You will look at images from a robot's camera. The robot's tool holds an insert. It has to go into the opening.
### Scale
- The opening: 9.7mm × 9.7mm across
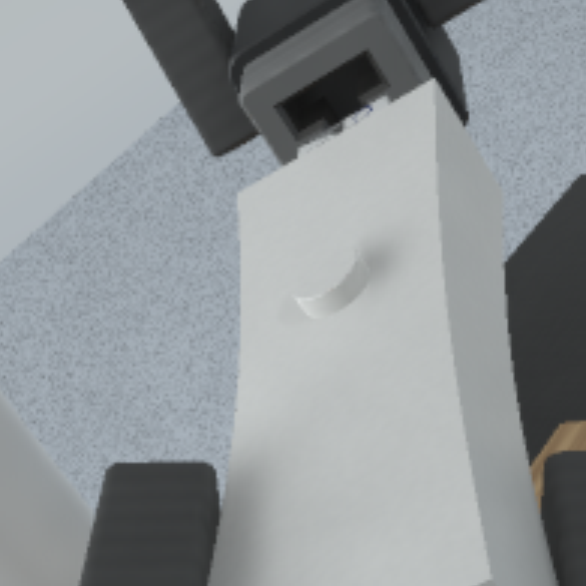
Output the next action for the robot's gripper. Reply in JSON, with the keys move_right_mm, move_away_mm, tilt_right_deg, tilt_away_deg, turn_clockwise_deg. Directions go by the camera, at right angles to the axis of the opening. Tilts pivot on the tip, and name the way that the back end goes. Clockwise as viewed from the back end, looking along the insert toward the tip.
{"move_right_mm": -1.8, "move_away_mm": 0.6, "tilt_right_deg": 0, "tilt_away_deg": -3, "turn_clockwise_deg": 0}
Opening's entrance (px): (349, 124)
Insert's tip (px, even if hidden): (369, 159)
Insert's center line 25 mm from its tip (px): (373, 302)
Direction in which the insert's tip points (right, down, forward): [-0.02, -0.66, 0.75]
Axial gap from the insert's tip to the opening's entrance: 10.1 mm
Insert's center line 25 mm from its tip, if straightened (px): (371, 286)
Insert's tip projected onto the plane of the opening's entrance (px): (368, 118)
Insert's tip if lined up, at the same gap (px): (349, 165)
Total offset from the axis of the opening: 1.9 mm
